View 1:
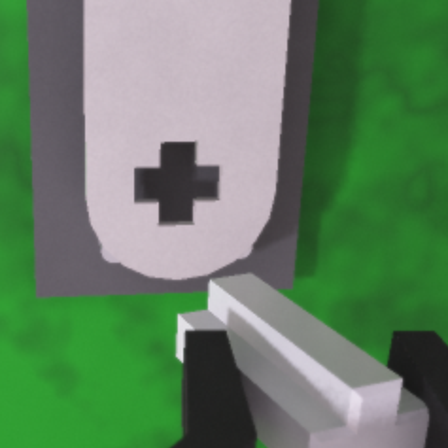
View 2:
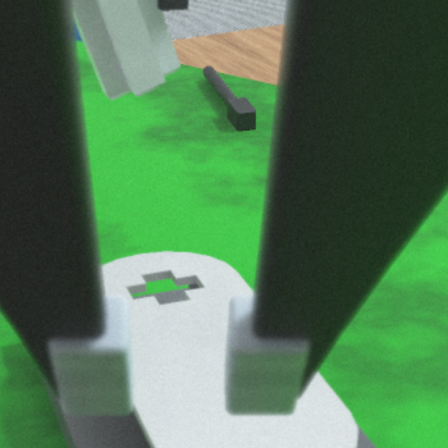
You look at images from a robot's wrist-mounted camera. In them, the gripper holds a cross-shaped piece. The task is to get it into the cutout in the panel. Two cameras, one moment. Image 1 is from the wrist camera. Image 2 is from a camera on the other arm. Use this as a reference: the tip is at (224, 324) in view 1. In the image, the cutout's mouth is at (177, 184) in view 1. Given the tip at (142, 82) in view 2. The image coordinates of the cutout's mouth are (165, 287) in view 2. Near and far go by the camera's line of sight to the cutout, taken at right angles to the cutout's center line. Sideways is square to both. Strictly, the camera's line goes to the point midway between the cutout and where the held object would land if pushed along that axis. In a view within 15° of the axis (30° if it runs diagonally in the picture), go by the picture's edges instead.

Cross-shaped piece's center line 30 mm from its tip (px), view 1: (355, 434)
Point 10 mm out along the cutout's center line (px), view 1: (187, 201)
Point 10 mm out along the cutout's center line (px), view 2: (162, 243)
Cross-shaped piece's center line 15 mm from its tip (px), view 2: (115, 8)
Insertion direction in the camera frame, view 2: [0.05, 0.82, 0.56]
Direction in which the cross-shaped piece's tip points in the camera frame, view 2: [0.33, 0.73, 0.60]
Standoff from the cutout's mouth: 41 mm
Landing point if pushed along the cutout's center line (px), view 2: (155, 272)
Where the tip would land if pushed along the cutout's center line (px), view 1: (177, 226)

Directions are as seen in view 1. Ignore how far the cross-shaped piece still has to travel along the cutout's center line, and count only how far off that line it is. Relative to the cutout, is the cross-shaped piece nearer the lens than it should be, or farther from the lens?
Farther

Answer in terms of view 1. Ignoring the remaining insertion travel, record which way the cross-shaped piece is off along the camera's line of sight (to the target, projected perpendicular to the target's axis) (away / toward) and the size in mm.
Away, 7 mm

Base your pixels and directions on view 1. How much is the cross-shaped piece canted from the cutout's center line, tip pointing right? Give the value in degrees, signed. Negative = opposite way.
-15

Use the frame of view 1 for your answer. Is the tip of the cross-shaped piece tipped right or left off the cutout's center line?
Left

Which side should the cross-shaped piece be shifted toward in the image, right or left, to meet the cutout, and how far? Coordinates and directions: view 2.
Right, 2 mm

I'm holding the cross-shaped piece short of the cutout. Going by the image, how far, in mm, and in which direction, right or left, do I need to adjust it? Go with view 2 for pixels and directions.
2 mm, right

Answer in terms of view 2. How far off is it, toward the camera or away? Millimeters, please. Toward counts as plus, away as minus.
-8 mm

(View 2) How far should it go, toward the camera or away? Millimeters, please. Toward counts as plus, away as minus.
+8 mm
